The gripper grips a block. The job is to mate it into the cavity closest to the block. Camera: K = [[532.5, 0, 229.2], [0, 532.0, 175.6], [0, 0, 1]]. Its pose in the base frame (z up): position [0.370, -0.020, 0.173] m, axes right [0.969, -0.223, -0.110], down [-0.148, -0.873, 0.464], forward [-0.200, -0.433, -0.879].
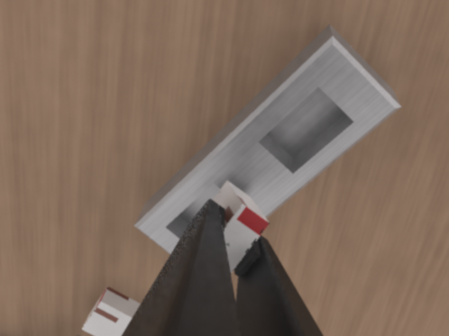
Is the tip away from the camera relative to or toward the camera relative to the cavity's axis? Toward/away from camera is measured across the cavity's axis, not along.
Toward

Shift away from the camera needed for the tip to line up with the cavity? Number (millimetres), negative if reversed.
8
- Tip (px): (220, 211)
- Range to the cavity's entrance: 17.0 cm
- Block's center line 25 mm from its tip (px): (232, 237)

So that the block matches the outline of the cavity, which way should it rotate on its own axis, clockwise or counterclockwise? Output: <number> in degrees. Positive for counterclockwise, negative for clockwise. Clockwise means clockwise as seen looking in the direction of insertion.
-5
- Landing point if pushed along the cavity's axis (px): (223, 202)

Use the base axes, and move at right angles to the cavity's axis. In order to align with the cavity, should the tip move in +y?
No
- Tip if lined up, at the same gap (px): (203, 229)

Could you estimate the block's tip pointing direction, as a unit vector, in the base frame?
[-0.30, -0.22, -0.93]

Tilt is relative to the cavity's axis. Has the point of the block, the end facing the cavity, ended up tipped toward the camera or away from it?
Away from it

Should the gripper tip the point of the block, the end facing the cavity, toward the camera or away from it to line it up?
Toward the camera
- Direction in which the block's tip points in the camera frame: [-0.14, -0.20, 0.97]

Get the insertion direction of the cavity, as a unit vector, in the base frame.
[0.00, 0.00, -1.00]

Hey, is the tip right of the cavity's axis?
Yes

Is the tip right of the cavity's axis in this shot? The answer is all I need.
Yes
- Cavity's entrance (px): (205, 219)

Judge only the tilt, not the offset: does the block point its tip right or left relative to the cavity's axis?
Left

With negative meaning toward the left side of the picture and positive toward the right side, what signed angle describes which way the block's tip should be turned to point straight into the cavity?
+10°
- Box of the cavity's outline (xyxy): [165, 183, 247, 254]
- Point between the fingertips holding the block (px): (229, 228)

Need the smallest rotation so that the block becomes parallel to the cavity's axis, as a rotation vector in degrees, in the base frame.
[13, -18, 0]
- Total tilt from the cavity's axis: 22 degrees
